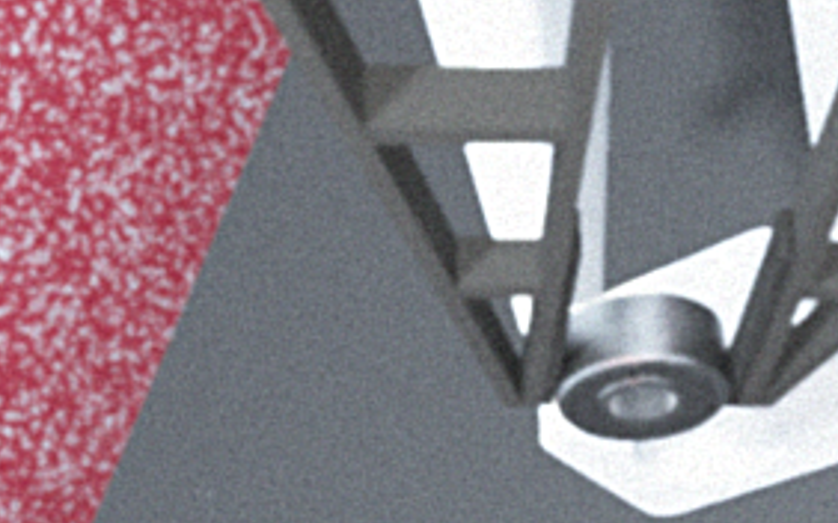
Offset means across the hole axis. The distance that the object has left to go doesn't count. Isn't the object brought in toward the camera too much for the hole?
Yes
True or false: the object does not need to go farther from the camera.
False
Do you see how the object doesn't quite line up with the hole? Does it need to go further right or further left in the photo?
It needs to go further right.
